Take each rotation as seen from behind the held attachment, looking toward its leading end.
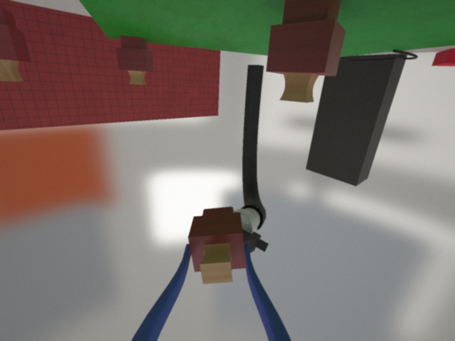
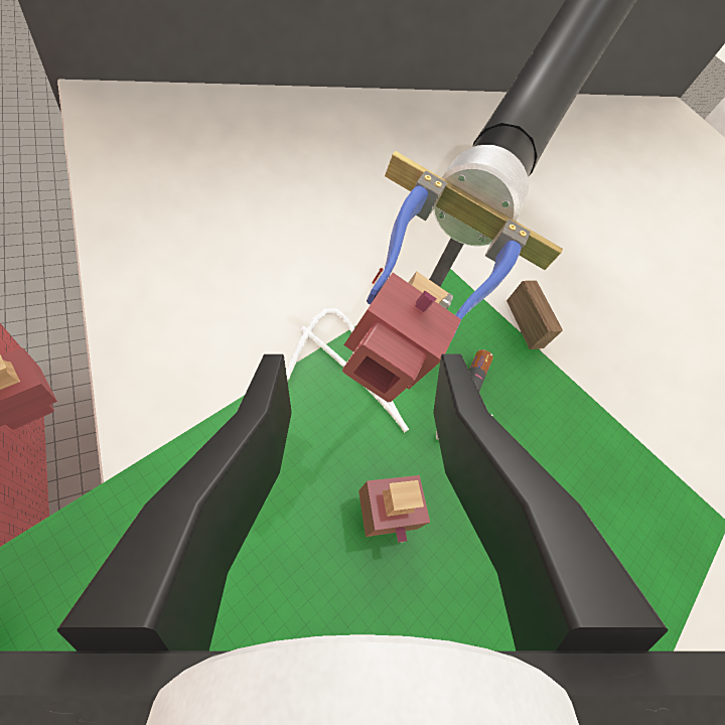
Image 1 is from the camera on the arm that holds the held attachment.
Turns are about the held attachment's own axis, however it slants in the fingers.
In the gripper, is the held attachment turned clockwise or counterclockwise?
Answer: Counterclockwise

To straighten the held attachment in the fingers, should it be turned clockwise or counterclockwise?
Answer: Clockwise
